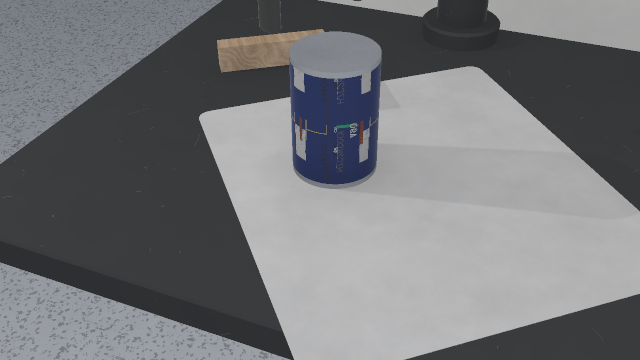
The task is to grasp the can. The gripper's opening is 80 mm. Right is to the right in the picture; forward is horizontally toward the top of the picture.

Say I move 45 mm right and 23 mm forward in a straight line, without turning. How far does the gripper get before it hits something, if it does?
All the way
